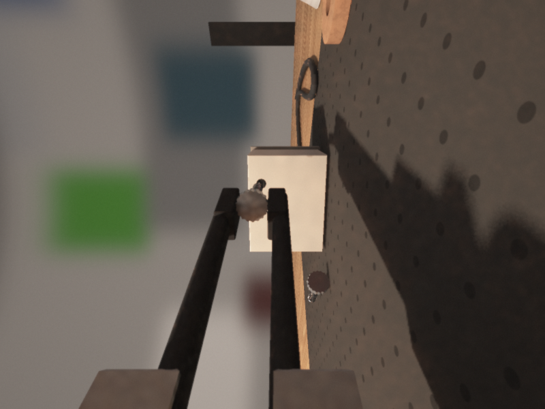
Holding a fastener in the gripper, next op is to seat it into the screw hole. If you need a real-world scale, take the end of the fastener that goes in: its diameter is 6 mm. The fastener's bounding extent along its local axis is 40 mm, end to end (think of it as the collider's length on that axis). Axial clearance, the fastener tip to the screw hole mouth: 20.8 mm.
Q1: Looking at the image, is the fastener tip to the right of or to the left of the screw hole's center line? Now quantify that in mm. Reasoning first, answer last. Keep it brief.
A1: Leading end at (257, 187), screw hole at (261, 183)
Gap along the axis ≈ 20.8 mm
Pushed straight in, it lands at (259, 180)
Its miss has a component of 1.3 px left
Scale that way ≈ 1.54 px/mm
Offset = 1.3 / 1.54 = 0.8 mm
Answer: Left, 0.8 mm
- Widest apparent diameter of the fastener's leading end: 10 px
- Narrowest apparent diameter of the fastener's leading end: 10 px
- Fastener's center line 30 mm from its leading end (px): (253, 200)
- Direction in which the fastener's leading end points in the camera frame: [0.00, -0.27, 0.96]
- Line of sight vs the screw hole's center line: 12°
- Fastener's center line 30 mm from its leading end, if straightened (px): (253, 201)
